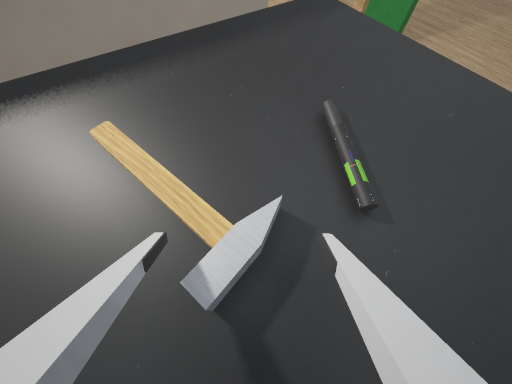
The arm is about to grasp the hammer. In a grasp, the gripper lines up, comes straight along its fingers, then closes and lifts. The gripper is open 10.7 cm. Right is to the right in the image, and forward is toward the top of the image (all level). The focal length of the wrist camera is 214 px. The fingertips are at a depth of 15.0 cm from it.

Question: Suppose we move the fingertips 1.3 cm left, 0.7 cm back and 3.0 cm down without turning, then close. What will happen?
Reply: It's held firmly, and lifts cleanly.

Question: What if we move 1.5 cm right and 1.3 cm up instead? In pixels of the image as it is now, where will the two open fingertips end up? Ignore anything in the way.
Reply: [182, 230] and [347, 231]

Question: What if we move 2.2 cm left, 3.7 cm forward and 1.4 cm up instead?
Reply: [139, 181] and [286, 182]
